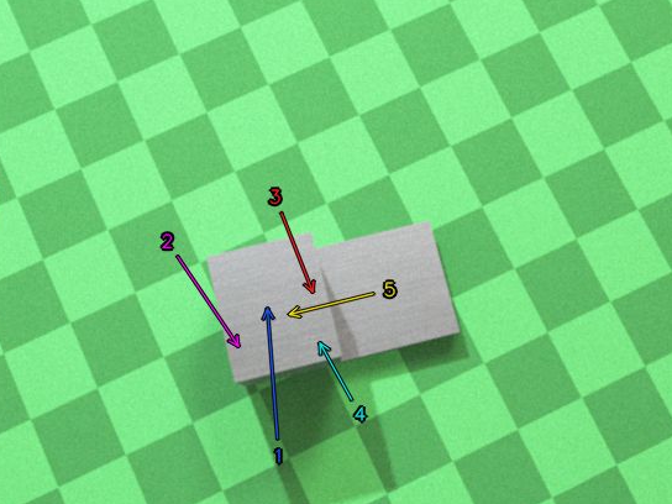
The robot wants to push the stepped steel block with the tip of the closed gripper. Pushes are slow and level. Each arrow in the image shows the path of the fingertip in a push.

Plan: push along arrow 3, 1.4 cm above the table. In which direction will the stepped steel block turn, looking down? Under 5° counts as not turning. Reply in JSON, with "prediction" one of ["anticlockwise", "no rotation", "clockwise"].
{"prediction": "clockwise"}
